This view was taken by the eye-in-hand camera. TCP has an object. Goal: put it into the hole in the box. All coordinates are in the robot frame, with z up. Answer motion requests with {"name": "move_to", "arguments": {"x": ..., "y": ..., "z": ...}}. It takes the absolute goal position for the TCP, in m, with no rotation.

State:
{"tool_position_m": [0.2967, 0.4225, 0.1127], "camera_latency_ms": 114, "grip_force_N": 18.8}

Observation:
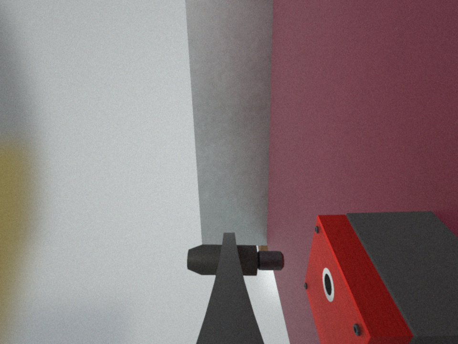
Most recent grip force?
18.8 N

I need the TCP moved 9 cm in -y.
{"name": "move_to", "arguments": {"x": 0.2967, "y": 0.3325, "z": 0.1127}}
